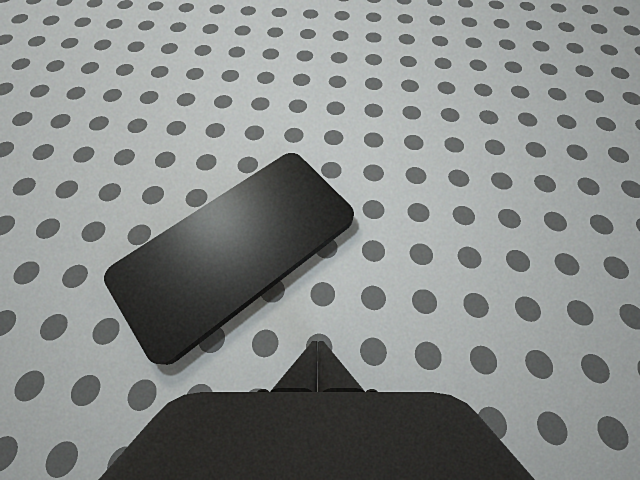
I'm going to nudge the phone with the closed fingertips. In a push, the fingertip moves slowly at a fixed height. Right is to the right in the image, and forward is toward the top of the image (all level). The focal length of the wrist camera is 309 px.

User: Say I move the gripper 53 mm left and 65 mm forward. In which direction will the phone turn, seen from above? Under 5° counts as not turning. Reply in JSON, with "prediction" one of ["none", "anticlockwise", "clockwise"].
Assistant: {"prediction": "none"}
